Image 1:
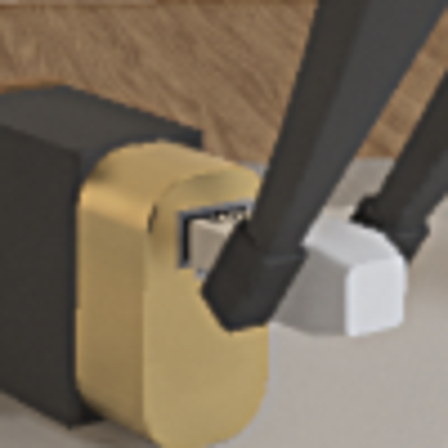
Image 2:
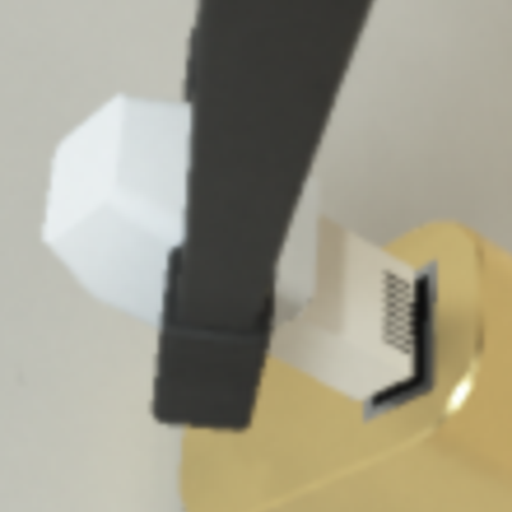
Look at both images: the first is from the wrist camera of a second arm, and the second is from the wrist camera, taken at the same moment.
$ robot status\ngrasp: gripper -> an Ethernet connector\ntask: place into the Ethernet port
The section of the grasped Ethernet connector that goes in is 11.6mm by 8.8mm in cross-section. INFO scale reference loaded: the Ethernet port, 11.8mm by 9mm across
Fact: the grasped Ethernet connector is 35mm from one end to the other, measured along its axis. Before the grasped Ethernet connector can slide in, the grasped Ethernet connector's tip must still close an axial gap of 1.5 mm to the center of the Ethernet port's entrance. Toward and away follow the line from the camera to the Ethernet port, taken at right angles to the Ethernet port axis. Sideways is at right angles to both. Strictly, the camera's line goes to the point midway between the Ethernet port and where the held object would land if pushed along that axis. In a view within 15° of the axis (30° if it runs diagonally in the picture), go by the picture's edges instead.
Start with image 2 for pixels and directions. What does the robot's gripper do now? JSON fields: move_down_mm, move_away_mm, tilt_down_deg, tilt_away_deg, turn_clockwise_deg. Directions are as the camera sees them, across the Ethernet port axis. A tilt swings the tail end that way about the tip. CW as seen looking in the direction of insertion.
{"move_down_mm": -0.1, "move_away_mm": -0.1, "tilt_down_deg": 0, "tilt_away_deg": 0, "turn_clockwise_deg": 0}
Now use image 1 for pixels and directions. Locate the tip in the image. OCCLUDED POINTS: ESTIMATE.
(220, 236)
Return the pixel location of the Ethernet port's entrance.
(214, 233)
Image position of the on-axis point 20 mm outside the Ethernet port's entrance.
(299, 266)
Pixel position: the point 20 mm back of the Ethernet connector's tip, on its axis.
(305, 269)
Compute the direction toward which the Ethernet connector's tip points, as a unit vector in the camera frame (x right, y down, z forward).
[-0.59, -0.14, 0.79]
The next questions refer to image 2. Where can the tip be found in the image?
(388, 335)
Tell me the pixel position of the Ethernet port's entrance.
(400, 341)
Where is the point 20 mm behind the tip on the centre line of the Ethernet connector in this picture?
(225, 247)
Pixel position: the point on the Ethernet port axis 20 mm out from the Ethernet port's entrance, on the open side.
(239, 253)
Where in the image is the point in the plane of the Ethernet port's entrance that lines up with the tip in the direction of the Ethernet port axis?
(399, 341)
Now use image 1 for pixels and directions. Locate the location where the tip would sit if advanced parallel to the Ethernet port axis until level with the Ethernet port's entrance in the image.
(214, 234)
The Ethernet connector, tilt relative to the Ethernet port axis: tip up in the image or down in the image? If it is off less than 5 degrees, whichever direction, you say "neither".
neither
